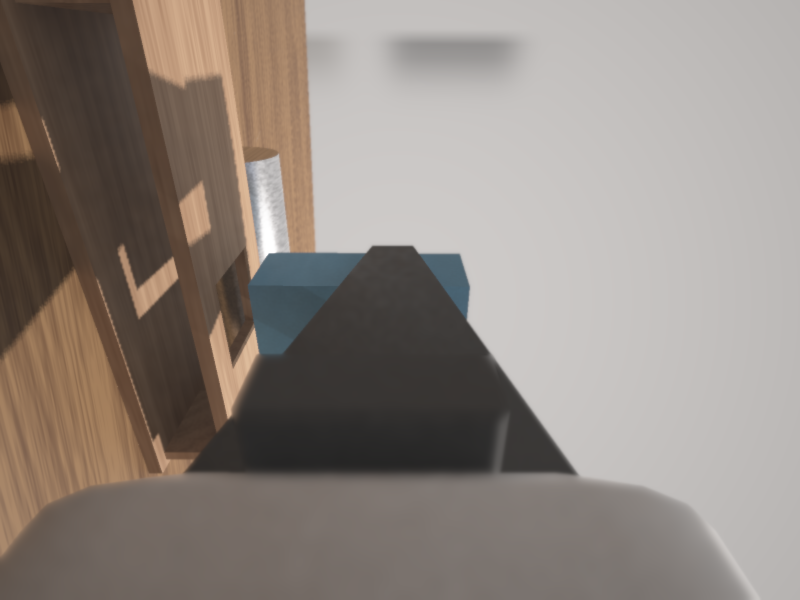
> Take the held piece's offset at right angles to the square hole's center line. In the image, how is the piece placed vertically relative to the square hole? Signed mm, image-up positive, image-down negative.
+0.9 mm
